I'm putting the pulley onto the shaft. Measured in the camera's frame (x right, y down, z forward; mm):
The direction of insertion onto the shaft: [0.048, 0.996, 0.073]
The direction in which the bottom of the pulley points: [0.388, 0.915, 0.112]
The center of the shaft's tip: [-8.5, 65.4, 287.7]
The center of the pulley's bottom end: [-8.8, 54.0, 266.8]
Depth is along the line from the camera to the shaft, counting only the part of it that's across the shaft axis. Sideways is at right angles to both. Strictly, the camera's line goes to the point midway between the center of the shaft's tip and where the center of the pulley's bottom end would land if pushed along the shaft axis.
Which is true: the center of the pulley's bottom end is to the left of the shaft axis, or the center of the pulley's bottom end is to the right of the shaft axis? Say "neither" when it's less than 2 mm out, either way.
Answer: neither

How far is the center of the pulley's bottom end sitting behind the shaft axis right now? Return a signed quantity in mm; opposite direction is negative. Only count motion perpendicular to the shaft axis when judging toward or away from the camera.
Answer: -20.1

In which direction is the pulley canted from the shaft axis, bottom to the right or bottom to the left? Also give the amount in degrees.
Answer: Right, 20.2 deg

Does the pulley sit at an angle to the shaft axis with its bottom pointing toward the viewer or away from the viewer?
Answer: Away
